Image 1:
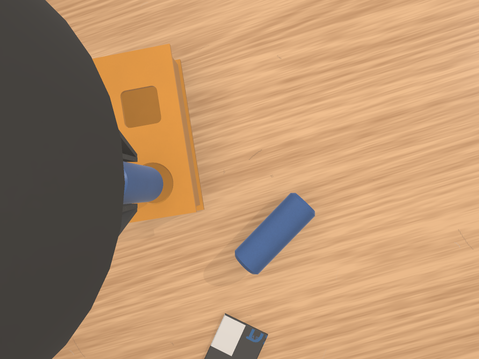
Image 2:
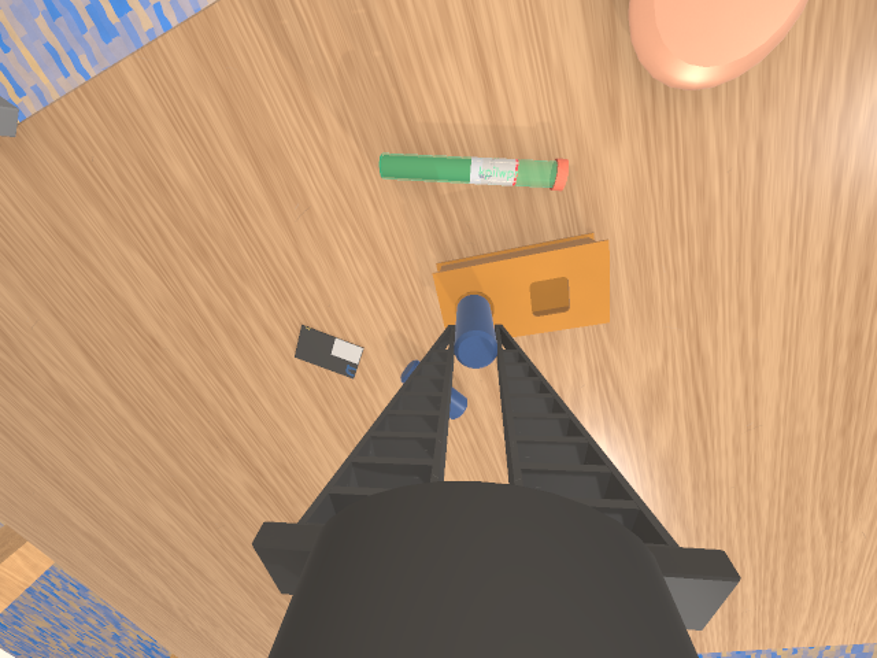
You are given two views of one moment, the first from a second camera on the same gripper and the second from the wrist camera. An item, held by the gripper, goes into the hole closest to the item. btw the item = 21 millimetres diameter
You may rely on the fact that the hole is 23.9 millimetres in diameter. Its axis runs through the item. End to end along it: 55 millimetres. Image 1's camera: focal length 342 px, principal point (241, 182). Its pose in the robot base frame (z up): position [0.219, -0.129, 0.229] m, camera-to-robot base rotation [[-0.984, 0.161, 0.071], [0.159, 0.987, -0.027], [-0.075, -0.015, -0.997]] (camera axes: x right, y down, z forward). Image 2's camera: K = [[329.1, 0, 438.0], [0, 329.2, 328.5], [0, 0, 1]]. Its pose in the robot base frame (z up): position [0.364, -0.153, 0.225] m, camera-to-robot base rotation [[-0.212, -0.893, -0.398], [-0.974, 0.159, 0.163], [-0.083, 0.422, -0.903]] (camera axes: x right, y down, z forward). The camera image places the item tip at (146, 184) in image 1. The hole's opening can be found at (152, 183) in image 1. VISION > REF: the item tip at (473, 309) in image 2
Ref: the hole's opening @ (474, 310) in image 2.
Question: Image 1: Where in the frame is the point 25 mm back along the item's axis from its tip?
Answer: (130, 183)
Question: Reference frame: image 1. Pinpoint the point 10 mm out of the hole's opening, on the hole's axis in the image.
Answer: (146, 183)
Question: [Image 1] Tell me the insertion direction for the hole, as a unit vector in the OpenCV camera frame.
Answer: [0.07, 0.02, 1.00]
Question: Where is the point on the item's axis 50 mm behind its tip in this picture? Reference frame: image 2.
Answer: (475, 346)
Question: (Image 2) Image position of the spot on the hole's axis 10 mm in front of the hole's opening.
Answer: (474, 316)
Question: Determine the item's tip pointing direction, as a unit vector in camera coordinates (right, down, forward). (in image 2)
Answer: [0.08, -0.42, 0.90]
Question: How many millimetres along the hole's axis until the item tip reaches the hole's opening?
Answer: 3.9 mm
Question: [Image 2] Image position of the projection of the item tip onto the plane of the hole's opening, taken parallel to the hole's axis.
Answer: (473, 307)
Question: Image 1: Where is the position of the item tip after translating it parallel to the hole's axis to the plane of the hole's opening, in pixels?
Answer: (149, 184)
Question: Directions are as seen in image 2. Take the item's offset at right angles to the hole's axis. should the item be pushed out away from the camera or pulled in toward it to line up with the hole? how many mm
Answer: pushed out away from the camera, 2.1 mm
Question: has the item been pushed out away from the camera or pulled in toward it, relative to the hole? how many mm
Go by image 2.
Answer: pulled in toward the camera, 2.1 mm
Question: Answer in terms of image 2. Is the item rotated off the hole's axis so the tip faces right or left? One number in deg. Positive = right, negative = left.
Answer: 0
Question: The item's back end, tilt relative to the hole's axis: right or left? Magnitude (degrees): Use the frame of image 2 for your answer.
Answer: 0°
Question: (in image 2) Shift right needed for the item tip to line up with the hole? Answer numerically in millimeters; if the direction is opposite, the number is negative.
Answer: 0.4
